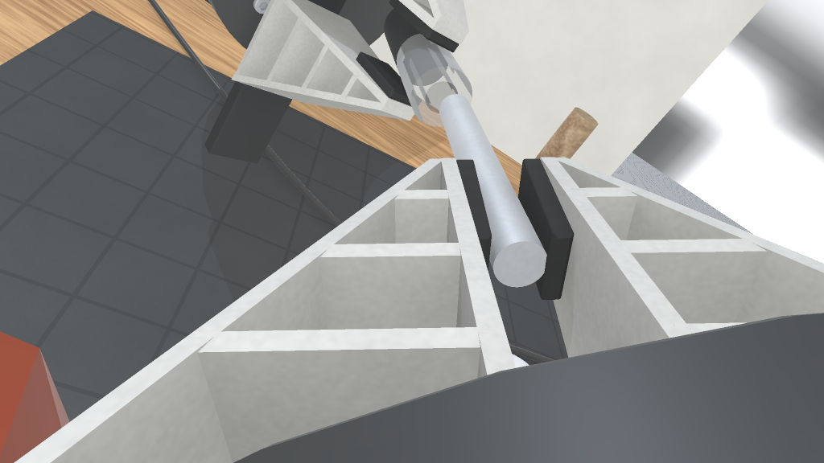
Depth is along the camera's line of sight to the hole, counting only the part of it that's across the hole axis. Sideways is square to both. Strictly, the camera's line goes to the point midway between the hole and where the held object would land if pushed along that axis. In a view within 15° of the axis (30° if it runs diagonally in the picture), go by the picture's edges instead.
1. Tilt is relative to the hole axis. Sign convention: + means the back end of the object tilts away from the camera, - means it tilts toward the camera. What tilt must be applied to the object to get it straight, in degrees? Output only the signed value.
+6

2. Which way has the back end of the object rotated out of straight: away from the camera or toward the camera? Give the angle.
Toward the camera, 6°

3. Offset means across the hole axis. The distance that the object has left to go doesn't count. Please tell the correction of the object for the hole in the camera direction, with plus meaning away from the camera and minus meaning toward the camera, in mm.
-1 mm

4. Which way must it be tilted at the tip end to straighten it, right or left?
left

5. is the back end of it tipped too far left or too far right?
left

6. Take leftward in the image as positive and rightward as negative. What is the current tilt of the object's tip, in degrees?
-2°

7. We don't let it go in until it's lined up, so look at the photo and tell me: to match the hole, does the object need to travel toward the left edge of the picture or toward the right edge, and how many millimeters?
Toward the left edge, 1 mm
